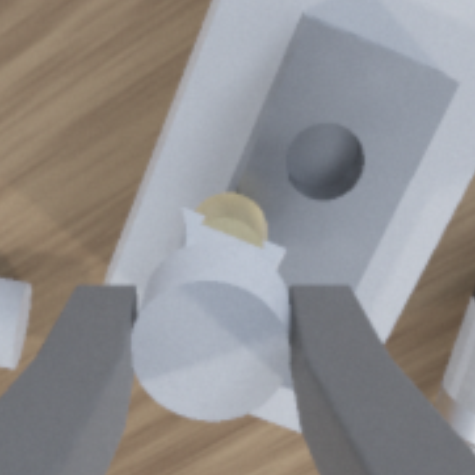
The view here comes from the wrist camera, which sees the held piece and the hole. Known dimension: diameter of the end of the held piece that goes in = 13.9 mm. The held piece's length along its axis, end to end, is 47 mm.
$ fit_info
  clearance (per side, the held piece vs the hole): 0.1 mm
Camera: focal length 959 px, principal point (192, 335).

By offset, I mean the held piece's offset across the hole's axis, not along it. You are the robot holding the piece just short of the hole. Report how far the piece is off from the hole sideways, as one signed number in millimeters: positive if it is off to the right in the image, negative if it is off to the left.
-19 mm
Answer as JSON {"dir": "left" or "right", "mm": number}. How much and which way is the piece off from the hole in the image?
{"dir": "left", "mm": 19}
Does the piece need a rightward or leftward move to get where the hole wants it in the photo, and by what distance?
Rightward, 19 mm
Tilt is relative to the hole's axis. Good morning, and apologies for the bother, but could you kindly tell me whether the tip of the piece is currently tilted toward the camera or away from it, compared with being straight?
Toward
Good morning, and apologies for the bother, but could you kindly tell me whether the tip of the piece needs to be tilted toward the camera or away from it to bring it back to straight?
Away
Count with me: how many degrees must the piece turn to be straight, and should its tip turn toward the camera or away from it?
4 degrees, away from the camera.
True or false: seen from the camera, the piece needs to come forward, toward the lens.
True
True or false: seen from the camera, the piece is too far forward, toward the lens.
False
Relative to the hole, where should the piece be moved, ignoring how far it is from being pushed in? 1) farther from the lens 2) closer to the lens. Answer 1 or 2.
2
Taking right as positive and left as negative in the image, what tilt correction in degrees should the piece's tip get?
-5°
